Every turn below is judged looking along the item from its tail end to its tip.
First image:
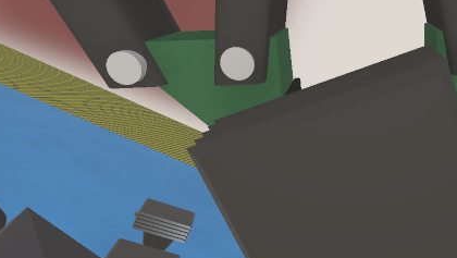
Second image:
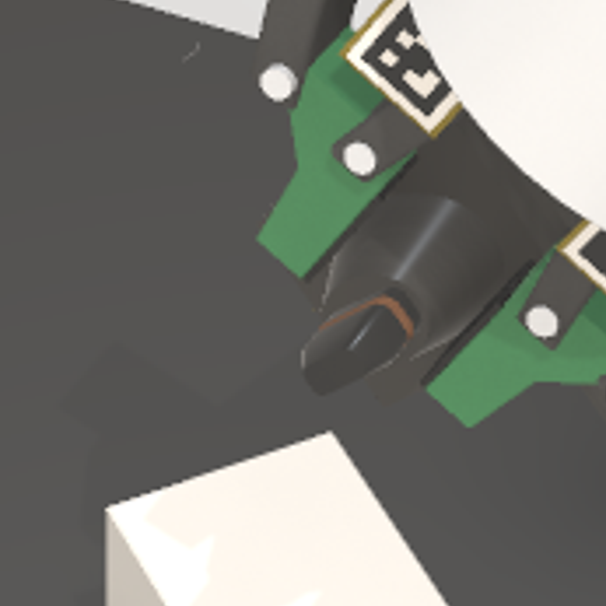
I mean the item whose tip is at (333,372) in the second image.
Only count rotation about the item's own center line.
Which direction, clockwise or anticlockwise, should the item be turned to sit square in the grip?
Clockwise
